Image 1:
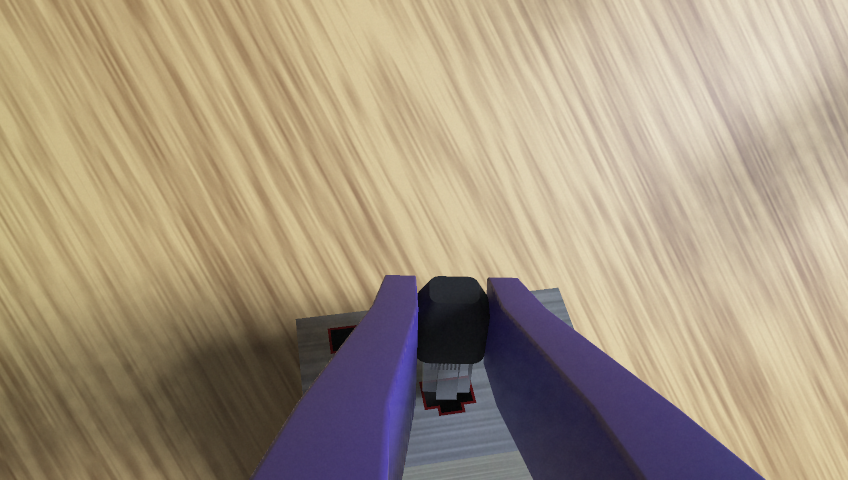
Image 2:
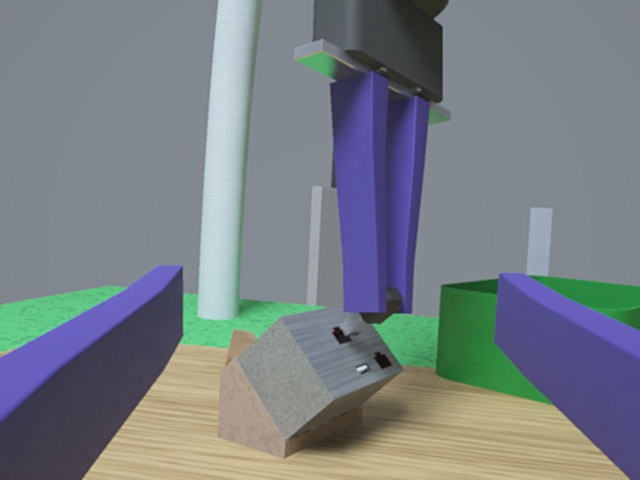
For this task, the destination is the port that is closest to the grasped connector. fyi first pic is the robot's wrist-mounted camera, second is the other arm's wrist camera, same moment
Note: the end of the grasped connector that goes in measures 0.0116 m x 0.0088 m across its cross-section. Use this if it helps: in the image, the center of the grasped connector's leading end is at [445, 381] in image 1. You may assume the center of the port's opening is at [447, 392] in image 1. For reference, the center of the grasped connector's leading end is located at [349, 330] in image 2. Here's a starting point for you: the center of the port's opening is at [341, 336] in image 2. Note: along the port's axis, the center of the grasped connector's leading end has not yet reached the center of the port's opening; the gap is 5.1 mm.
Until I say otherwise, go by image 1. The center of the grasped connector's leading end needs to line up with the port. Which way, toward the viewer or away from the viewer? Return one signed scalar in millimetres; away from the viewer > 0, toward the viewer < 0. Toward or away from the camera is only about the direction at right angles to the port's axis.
0
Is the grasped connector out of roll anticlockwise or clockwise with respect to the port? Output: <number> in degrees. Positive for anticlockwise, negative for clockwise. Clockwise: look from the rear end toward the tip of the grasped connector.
-10
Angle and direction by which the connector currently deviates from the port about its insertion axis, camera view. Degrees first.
10° clockwise
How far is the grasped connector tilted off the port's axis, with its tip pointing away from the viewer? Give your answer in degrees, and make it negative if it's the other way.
-3
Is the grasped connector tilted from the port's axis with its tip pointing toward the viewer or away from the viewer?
toward
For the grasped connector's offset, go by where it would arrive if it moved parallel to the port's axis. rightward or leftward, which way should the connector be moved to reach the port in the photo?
rightward
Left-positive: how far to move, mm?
-1 mm
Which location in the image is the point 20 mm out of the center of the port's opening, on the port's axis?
[452, 347]
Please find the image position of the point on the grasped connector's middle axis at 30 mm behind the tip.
[453, 303]
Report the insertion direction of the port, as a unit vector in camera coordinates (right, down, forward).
[-0.04, 0.68, 0.73]
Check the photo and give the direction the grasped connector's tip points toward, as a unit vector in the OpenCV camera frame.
[-0.04, 0.71, 0.70]
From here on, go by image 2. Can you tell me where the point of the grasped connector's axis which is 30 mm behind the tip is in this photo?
[388, 298]
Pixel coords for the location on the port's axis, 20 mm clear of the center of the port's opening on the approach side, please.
[366, 314]
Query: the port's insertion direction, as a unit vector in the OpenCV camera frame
[-0.63, 0.65, 0.43]
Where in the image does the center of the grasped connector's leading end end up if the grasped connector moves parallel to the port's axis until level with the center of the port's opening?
[342, 336]
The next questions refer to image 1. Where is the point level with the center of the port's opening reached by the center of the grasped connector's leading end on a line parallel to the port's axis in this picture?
[444, 392]
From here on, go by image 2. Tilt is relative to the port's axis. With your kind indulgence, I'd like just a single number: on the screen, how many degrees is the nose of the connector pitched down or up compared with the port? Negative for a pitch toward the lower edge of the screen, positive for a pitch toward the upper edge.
+2°
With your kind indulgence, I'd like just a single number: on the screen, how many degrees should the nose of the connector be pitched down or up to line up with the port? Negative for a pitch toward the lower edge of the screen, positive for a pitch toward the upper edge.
-2°
